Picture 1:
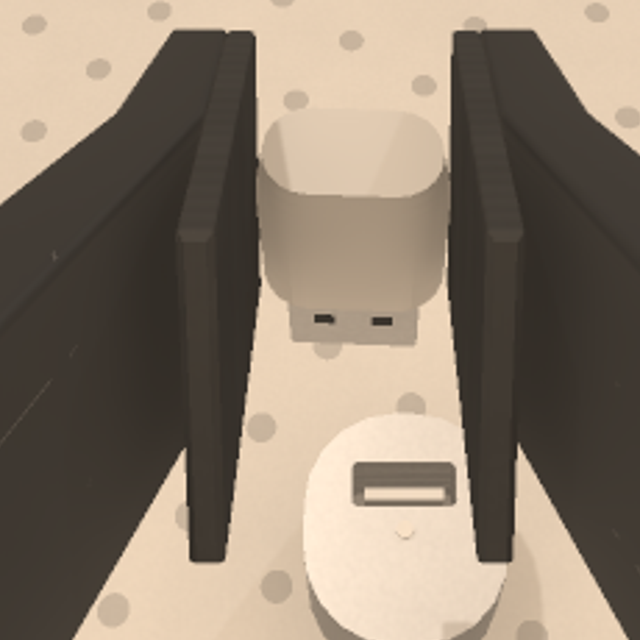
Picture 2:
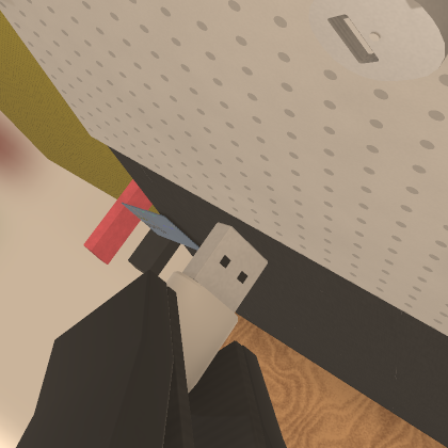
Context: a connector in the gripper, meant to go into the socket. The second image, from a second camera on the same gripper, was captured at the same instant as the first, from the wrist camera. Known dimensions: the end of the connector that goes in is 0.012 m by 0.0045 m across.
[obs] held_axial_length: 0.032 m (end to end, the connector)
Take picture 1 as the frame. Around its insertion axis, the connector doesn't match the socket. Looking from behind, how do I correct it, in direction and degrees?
Counter-clockwise by 2°
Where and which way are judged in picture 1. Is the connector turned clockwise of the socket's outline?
Yes.
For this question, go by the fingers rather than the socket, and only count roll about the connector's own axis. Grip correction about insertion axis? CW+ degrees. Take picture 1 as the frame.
-2°
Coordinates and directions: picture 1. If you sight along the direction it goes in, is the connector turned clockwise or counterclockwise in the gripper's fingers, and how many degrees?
Clockwise, 2 degrees
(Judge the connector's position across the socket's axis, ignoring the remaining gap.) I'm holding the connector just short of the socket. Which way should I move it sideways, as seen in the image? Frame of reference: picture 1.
Right.
